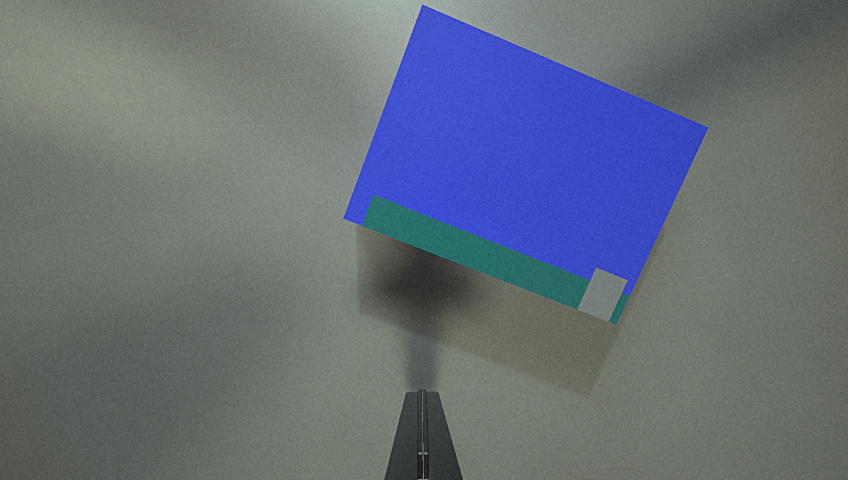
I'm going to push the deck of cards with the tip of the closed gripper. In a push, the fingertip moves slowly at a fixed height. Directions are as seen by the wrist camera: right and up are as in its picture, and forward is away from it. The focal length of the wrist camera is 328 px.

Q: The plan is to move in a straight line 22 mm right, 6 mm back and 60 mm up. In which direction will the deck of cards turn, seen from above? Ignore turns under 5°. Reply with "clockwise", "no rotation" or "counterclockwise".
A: no rotation
